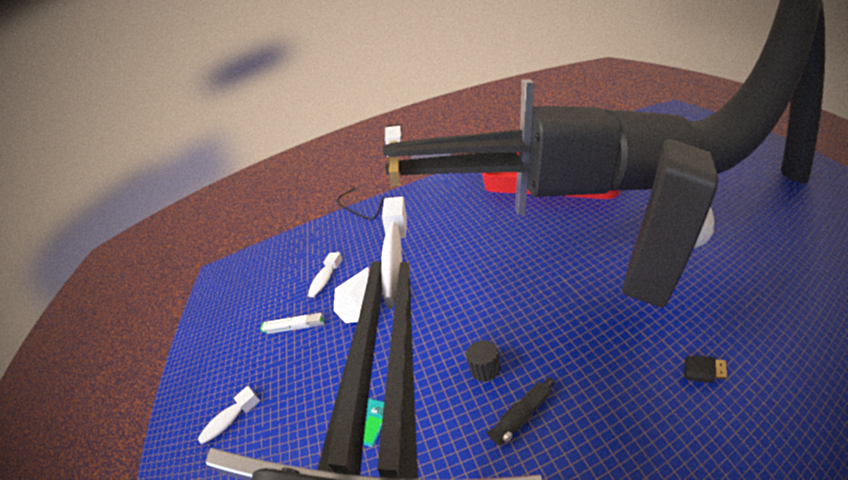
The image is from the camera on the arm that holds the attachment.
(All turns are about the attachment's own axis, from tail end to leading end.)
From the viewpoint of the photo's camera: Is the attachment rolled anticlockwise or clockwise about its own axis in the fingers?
Anticlockwise
